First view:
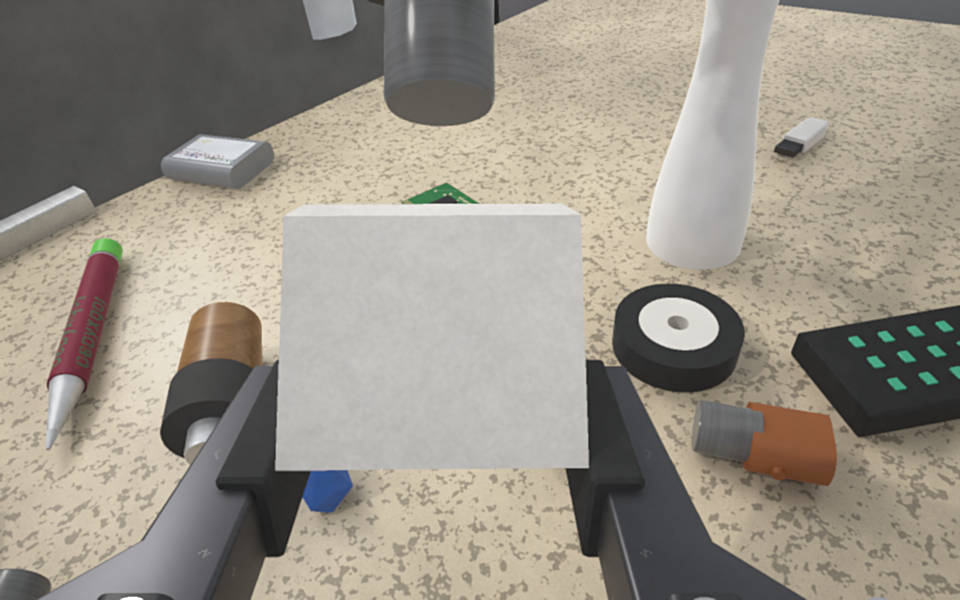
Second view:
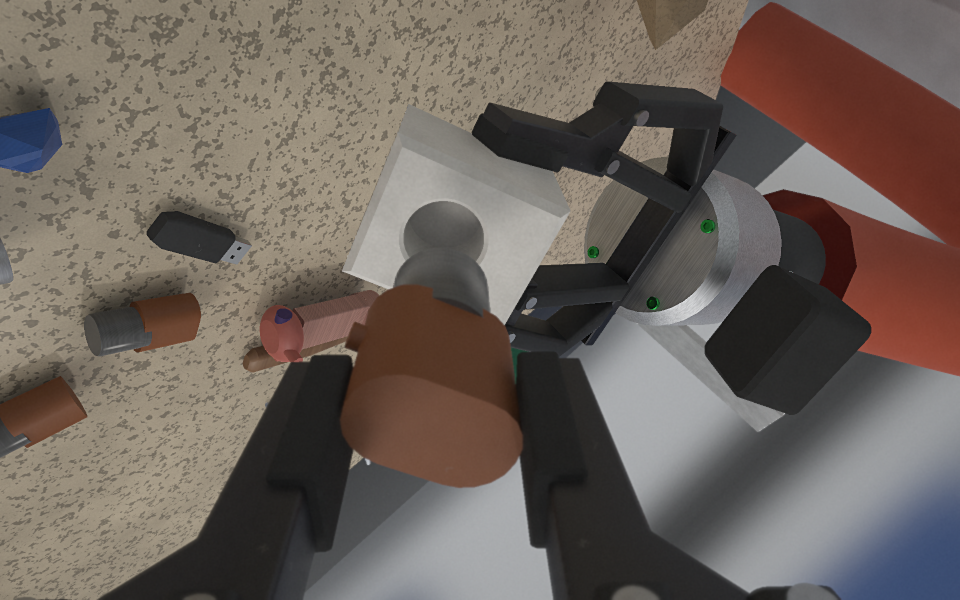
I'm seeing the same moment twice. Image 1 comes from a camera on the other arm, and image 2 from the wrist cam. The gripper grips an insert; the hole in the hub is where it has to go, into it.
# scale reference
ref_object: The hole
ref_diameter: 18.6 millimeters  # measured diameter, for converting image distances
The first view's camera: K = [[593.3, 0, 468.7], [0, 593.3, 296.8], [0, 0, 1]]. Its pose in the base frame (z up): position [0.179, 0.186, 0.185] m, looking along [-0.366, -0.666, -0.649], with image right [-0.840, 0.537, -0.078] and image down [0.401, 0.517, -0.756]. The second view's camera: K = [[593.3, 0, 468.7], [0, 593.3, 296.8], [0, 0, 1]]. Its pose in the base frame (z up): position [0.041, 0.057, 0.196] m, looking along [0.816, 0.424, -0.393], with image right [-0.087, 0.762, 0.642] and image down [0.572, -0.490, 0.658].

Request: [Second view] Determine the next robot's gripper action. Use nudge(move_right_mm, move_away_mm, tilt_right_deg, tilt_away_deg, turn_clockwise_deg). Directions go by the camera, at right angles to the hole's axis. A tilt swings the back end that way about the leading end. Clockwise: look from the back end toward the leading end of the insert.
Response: nudge(0.0, 0.0, 0, 0, 0)
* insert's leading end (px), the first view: [439, 104]
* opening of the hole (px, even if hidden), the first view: [439, 241]
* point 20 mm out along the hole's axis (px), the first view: [439, 121]
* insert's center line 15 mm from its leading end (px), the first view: [439, 19]
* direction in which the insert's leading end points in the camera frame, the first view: [0.01, 0.99, -0.12]
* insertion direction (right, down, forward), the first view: [0.01, 0.99, -0.12]
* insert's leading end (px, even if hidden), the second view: [441, 288]
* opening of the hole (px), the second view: [443, 241]
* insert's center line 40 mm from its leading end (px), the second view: [433, 429]
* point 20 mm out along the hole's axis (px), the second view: [441, 281]
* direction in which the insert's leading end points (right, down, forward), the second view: [-0.01, -0.49, 0.87]
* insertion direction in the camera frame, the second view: [-0.02, -0.49, 0.87]
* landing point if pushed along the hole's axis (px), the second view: [443, 241]
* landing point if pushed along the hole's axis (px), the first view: [439, 241]
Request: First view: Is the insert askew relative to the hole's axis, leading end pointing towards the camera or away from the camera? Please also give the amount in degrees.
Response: 0°
